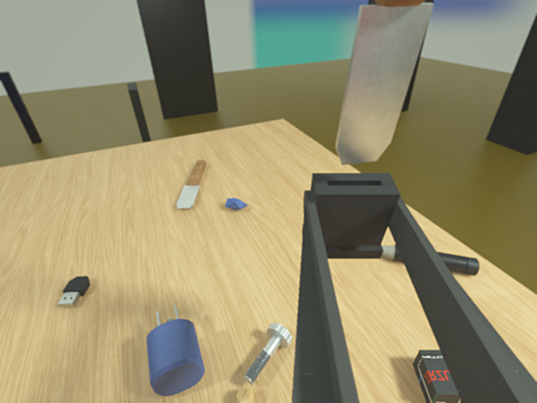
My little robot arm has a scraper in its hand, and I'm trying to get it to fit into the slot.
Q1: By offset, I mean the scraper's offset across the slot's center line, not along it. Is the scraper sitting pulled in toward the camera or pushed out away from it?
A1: Pulled in toward the camera, 2.3 mm.
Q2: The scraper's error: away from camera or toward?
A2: Toward the camera.
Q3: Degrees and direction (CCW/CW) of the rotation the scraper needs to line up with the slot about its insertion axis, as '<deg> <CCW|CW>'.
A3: 12 CW
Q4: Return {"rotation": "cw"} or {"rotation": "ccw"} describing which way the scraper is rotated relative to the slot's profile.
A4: {"rotation": "ccw"}
